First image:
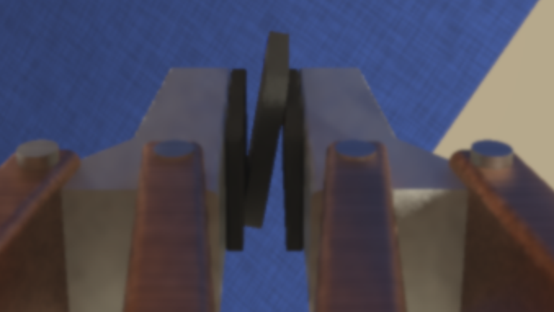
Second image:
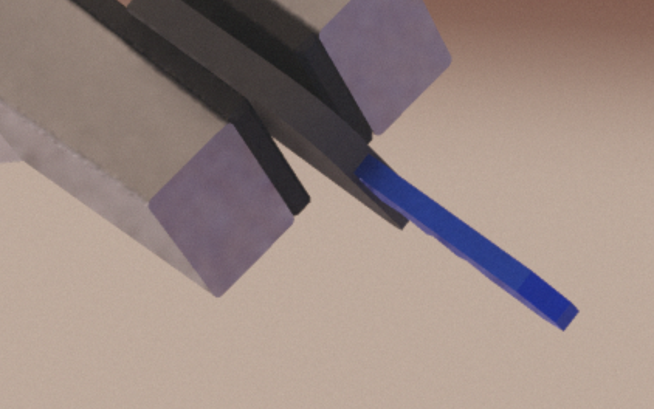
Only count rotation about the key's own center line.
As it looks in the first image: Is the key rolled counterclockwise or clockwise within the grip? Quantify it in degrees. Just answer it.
9.1° clockwise

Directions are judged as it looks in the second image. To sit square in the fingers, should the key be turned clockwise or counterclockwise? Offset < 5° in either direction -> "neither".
Clockwise
